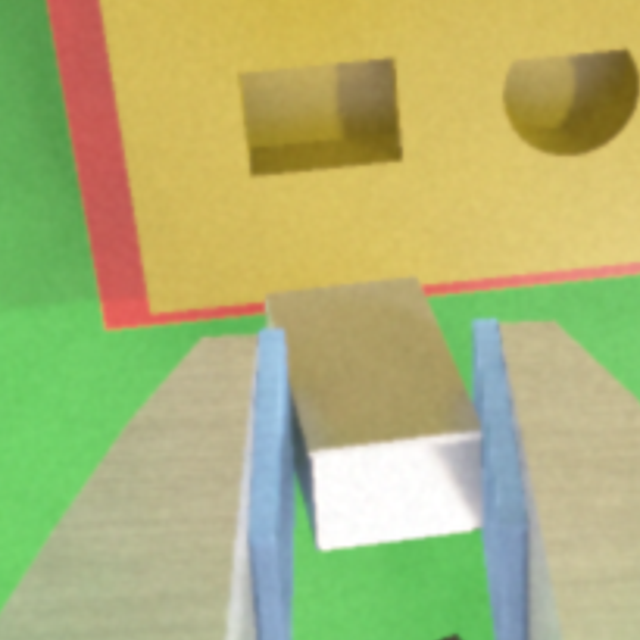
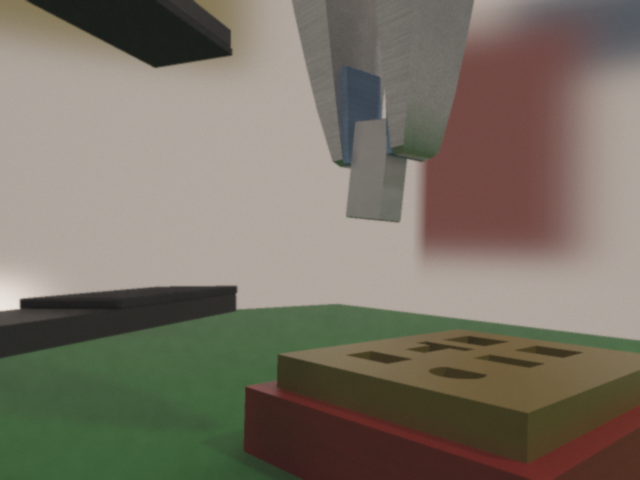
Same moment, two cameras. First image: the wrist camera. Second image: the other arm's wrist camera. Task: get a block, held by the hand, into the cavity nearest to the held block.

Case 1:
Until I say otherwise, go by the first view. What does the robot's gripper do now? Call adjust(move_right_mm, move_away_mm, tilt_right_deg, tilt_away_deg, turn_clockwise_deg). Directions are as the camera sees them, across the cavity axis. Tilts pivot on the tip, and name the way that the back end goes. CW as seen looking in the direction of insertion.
adjust(0.5, -4.0, -6, 0, -2)
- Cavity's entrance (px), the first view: (321, 118)
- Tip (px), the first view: (343, 327)
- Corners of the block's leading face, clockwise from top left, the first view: (264, 291), (416, 274), (419, 362), (271, 380)
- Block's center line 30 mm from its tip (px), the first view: (398, 489)
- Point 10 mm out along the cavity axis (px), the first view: (326, 152)
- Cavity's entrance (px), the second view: (378, 357)
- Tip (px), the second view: (372, 220)
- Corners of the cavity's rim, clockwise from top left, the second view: (344, 355), (371, 350), (413, 359), (387, 363)
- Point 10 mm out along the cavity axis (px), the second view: (379, 325)
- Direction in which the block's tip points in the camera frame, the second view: [-0.10, 0.99, 0.04]
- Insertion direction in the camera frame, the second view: [-0.03, 1.00, -0.02]
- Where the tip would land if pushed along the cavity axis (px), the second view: (369, 358)
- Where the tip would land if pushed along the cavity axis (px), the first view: (321, 151)
